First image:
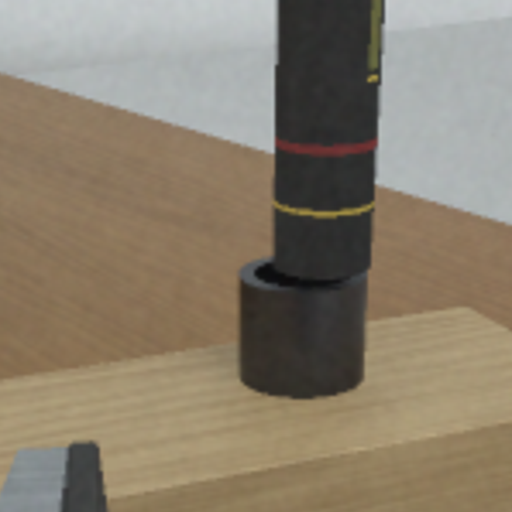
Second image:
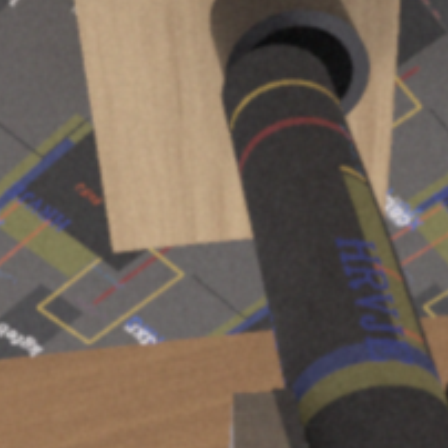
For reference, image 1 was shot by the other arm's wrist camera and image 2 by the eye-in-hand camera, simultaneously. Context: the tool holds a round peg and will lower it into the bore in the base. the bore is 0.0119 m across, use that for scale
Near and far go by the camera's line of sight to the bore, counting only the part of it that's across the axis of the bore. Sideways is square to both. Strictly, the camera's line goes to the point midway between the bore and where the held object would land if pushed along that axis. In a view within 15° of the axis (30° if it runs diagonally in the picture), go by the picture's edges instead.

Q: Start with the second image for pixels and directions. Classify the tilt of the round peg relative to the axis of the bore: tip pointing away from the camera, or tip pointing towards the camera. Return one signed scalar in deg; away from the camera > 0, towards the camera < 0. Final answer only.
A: -1

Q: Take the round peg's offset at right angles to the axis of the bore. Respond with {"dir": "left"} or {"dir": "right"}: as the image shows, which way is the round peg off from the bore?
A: {"dir": "left"}
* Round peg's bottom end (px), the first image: [321, 264]
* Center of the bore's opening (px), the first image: [303, 272]
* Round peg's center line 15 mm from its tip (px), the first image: [326, 133]
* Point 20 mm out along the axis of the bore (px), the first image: [305, 98]
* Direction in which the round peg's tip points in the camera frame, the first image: [0.01, 0.87, 0.50]
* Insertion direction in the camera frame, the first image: [0.02, 0.86, 0.50]
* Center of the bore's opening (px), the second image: [298, 74]
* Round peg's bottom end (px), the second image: [276, 92]
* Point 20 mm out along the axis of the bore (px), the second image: [337, 183]
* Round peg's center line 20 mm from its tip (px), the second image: [311, 207]
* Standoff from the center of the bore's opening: 1.5 mm
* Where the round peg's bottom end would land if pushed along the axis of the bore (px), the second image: [273, 85]
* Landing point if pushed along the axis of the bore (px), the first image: [321, 277]
